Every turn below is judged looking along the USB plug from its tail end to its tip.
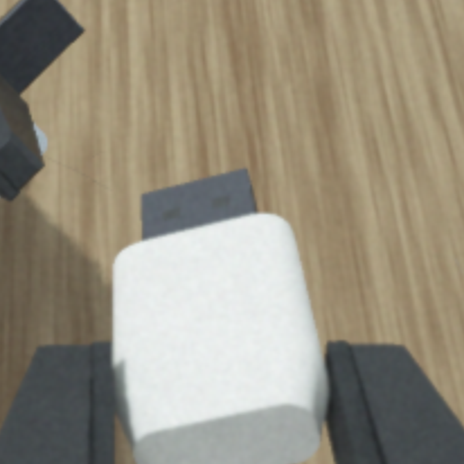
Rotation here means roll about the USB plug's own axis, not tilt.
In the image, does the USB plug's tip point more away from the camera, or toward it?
Away

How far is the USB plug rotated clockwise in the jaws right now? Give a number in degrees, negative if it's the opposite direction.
-16

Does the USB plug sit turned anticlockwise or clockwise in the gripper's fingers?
Anticlockwise
